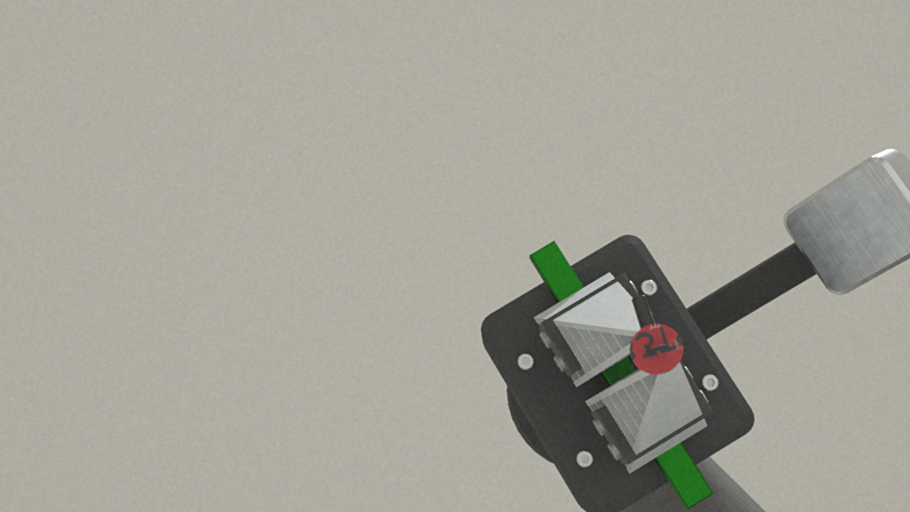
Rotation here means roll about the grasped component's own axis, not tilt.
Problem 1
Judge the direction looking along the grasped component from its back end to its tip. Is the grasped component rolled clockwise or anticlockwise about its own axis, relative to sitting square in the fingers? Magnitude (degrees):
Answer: Anticlockwise, 15°

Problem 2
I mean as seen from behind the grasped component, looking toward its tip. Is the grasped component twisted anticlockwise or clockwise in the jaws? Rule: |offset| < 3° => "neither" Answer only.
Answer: Anticlockwise

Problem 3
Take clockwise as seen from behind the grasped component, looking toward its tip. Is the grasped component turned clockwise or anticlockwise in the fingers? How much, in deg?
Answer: Anticlockwise, 15°

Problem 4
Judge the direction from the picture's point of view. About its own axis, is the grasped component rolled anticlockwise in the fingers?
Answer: No
